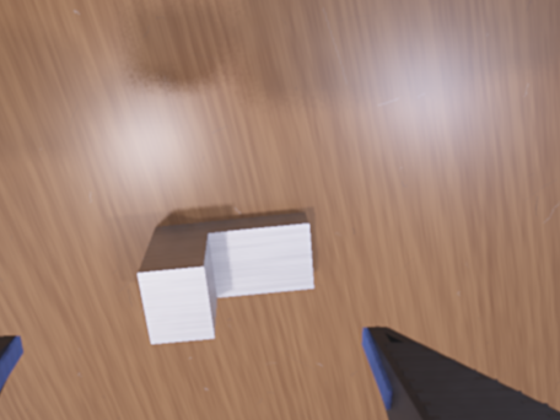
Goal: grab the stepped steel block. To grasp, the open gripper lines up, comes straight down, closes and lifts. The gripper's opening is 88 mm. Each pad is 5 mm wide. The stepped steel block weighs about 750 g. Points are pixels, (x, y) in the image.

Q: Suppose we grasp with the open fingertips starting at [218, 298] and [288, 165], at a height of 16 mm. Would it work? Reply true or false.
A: false
